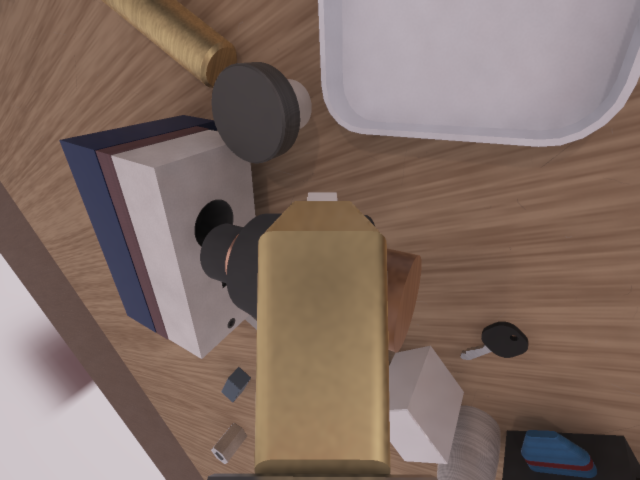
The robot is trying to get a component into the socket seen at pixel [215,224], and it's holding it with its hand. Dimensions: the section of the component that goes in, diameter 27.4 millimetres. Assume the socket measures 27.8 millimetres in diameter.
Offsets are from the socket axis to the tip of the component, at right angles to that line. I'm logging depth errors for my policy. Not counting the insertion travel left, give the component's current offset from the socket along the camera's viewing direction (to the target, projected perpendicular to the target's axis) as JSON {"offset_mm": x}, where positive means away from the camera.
{"offset_mm": -14}

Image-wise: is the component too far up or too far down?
Too far down

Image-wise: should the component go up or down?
Up

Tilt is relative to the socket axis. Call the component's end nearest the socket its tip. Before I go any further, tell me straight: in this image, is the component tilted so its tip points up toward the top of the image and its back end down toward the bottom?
No
